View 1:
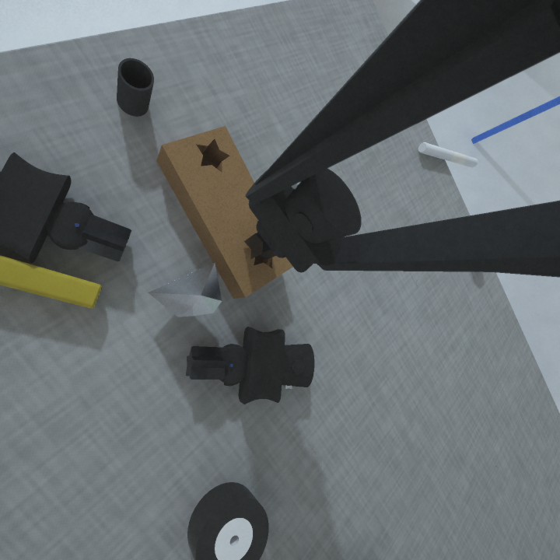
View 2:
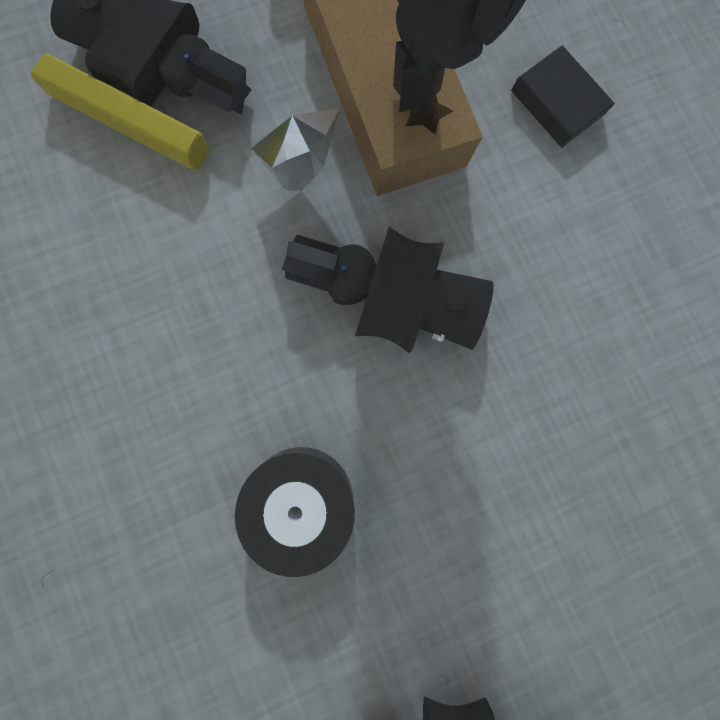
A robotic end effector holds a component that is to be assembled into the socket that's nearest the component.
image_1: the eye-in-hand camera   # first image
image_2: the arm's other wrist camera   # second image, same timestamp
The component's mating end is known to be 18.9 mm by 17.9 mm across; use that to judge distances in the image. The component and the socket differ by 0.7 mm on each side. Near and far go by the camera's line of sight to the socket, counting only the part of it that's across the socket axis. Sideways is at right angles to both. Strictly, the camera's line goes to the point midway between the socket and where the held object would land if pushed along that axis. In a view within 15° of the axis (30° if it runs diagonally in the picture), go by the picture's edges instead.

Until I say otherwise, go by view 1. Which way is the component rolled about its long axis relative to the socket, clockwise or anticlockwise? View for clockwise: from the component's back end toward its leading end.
anticlockwise
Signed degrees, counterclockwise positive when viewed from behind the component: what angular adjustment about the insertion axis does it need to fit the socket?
-9
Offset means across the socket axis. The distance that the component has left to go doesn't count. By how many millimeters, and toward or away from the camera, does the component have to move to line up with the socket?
3.6 mm away from the camera.
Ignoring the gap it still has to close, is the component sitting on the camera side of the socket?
Yes
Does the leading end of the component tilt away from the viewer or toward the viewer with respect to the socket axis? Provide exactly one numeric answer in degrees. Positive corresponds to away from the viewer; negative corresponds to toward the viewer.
+4
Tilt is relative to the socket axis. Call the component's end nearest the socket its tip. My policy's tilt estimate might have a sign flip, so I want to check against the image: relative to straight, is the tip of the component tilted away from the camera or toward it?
The tip is tilted away from the camera.
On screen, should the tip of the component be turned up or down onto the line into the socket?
up
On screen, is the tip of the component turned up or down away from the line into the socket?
down
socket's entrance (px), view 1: (264, 253)
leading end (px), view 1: (258, 246)
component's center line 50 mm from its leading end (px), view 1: (295, 224)
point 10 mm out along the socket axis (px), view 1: (271, 250)
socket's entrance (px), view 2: (426, 111)
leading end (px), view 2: (415, 96)
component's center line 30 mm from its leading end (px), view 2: (425, 23)
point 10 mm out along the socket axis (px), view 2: (432, 92)
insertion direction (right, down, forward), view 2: [-0.03, 0.11, 0.99]
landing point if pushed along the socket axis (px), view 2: (414, 101)
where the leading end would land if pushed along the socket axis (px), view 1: (256, 247)
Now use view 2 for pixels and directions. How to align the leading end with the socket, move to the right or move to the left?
right
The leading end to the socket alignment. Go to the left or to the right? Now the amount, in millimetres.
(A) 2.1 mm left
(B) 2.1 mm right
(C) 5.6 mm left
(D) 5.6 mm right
D
